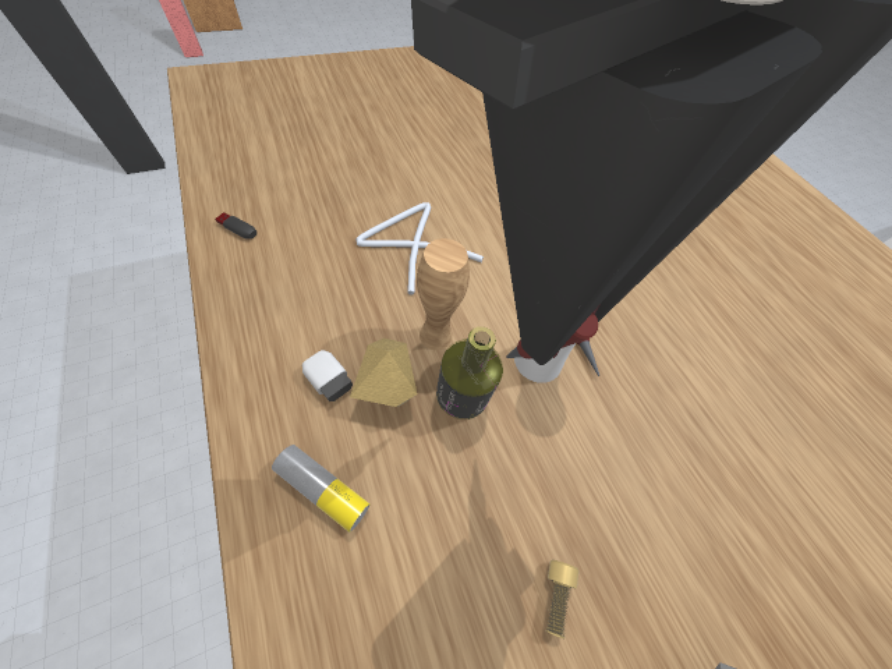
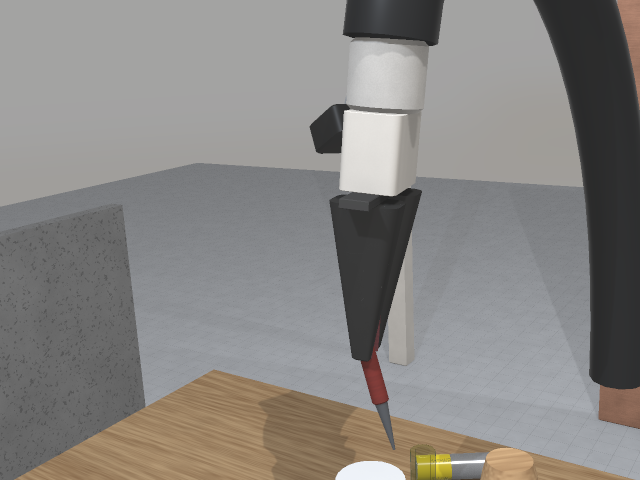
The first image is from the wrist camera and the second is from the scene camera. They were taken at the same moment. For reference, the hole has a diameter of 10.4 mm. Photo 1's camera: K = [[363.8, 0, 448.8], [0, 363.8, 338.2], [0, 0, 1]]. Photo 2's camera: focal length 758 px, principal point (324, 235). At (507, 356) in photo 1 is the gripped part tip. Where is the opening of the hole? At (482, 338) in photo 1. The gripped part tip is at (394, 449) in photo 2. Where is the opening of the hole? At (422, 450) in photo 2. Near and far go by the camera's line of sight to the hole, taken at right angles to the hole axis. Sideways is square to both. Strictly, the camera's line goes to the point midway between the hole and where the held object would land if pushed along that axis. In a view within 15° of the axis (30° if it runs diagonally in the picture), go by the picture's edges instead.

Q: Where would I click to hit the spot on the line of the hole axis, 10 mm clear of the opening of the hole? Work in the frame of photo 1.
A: (485, 329)
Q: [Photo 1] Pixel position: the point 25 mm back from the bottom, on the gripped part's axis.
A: (522, 350)
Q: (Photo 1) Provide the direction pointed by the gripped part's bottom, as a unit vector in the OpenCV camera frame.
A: [-0.15, 0.18, 0.97]
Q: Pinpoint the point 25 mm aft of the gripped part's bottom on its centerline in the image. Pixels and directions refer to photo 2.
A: (384, 413)
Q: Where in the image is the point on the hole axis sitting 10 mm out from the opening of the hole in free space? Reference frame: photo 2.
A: (422, 437)
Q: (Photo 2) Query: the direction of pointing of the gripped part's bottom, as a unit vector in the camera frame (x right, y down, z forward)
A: [0.27, 0.96, 0.01]
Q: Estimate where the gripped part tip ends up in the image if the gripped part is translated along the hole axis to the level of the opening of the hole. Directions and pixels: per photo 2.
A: (394, 450)
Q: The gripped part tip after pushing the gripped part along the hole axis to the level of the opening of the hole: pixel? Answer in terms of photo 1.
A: (507, 357)
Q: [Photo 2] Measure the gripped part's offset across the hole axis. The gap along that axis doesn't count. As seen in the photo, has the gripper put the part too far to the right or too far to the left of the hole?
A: It has put it too far to the left.
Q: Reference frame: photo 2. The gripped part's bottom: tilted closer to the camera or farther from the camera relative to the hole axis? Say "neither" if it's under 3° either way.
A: Closer
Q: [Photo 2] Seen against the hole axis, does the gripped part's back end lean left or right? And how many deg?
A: 14° left
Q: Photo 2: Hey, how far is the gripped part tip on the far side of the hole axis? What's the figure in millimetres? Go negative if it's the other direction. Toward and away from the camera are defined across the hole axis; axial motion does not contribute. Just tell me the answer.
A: 0
